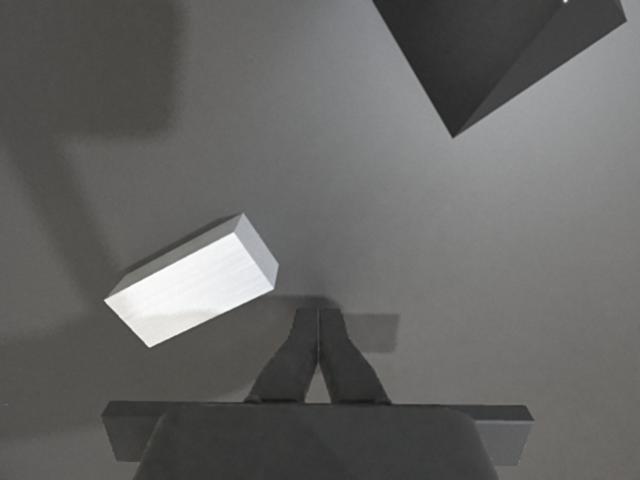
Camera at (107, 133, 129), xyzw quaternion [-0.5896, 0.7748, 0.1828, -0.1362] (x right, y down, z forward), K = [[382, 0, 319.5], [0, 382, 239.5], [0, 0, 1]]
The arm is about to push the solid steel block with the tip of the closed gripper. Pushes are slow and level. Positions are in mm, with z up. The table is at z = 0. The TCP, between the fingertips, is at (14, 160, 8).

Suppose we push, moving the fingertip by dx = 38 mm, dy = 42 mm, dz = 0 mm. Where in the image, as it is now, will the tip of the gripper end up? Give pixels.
(182, 267)

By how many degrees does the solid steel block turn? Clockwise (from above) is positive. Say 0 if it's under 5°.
-44

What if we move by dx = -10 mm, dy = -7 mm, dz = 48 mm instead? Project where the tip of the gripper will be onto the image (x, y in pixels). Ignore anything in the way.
(350, 447)

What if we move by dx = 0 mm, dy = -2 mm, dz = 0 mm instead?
(324, 322)

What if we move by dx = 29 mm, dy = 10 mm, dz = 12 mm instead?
(268, 286)

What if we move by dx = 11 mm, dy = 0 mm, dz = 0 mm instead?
(310, 300)
